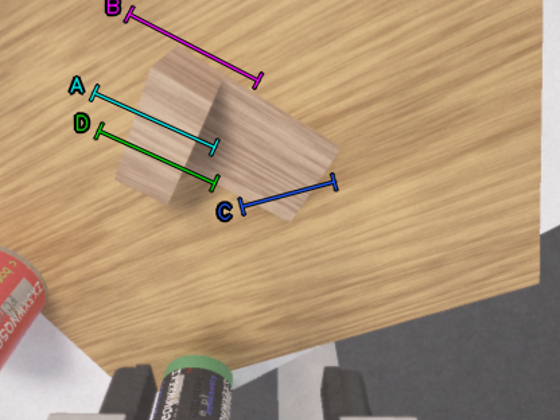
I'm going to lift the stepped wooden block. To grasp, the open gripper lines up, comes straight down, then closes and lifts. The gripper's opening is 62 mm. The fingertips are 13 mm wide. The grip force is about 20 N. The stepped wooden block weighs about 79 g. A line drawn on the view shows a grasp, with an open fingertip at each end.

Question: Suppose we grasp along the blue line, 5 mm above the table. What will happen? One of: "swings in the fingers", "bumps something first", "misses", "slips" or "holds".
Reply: slips
